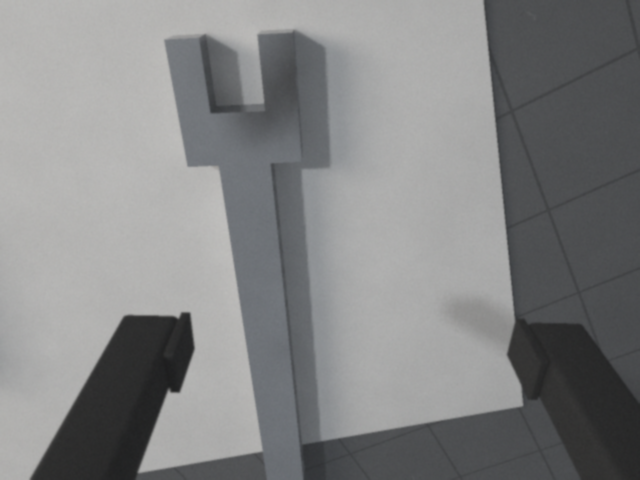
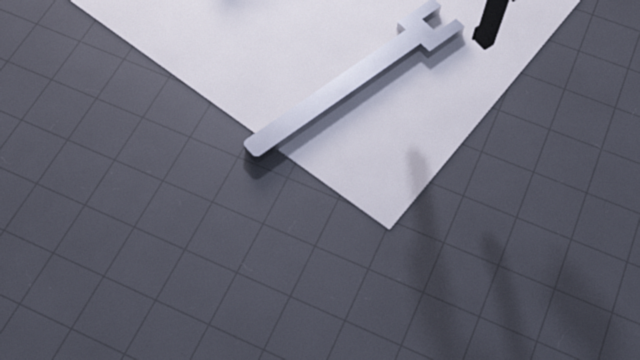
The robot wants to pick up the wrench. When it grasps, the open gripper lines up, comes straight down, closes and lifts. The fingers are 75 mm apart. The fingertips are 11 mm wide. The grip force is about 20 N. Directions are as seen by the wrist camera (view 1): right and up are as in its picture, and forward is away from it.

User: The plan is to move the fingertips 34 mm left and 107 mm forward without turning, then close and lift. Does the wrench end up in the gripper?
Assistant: Yes.

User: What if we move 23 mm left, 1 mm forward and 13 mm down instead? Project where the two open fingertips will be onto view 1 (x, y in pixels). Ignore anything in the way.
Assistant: (97, 384) and (410, 390)

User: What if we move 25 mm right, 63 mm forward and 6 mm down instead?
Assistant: (305, 315) and (512, 319)

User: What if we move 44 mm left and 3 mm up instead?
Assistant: (5, 317) and (322, 323)

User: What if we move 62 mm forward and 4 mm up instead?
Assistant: (236, 288) and (445, 292)
